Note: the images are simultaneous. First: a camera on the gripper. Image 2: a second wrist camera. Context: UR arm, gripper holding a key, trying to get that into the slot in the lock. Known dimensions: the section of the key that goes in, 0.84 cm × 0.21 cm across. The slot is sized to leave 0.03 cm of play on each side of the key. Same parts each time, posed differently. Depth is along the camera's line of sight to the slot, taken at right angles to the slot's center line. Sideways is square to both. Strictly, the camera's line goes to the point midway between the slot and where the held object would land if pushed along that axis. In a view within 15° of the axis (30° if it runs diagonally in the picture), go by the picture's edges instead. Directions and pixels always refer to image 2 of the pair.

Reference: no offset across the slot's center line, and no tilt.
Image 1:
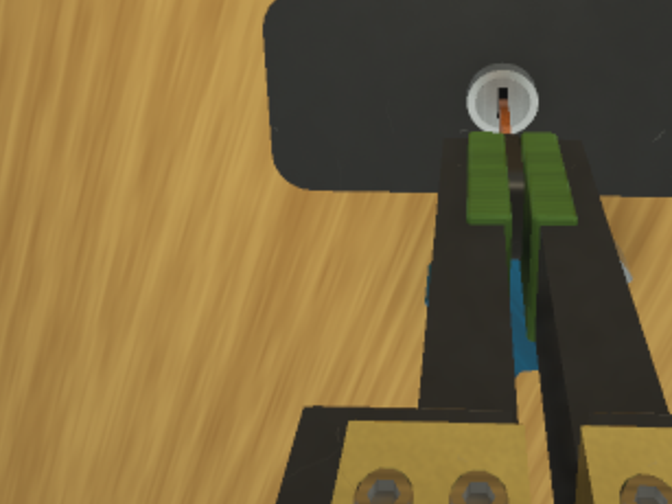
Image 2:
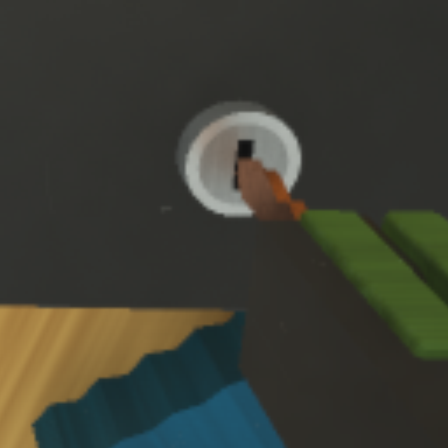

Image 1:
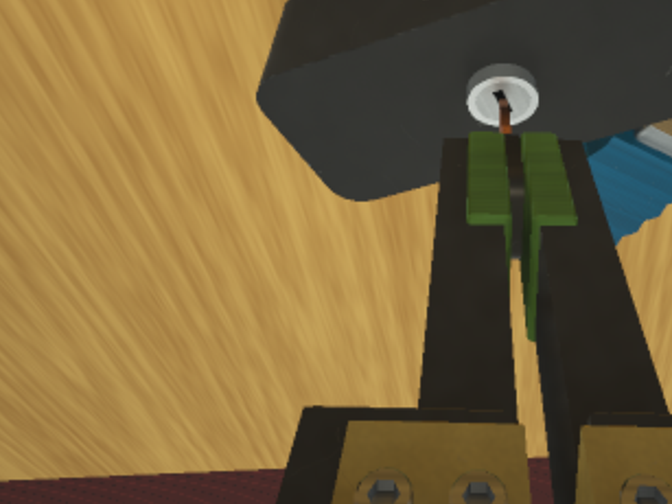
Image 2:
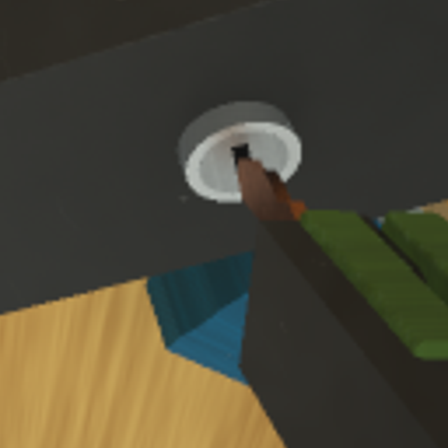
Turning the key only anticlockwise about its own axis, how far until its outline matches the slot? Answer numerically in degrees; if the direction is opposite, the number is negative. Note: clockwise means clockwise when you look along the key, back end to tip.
23
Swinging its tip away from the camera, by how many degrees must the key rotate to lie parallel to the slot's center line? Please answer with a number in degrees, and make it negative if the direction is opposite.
-20
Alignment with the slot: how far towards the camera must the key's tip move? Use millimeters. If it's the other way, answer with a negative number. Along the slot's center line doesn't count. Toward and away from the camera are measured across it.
-0.1
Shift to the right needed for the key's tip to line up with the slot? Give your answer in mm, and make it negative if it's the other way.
0.1
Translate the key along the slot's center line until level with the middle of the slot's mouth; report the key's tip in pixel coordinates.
(242, 162)
